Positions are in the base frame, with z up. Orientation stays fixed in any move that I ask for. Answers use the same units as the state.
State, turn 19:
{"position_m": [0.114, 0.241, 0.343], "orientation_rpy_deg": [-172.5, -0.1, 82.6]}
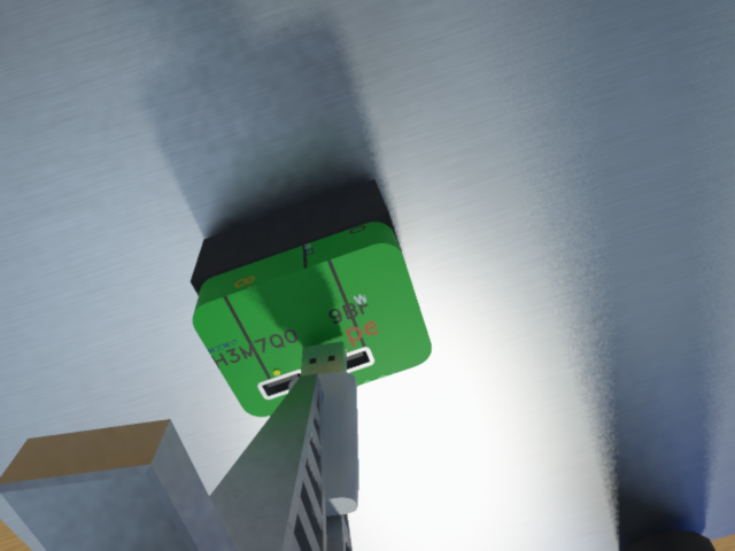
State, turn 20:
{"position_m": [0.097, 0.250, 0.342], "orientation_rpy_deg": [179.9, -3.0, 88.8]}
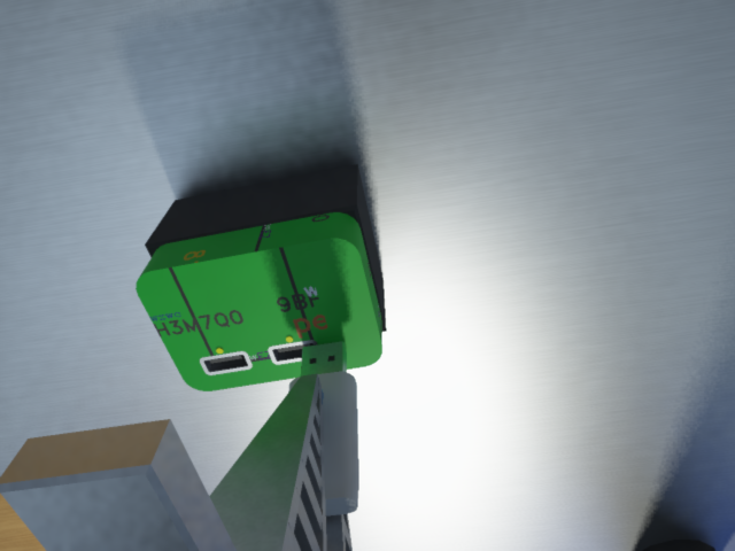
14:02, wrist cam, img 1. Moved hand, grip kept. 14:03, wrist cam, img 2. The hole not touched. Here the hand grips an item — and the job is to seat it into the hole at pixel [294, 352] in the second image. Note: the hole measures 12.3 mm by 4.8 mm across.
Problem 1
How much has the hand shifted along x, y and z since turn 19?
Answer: [-0.017, 0.009, -0.001]
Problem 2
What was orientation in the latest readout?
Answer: [179.9, -3.0, 88.8]
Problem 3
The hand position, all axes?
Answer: [0.097, 0.250, 0.342]
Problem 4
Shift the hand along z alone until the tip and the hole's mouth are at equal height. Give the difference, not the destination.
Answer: [0.000, 0.000, -0.001]
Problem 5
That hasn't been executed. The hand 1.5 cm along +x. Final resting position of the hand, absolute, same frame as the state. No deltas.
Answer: [0.112, 0.250, 0.342]
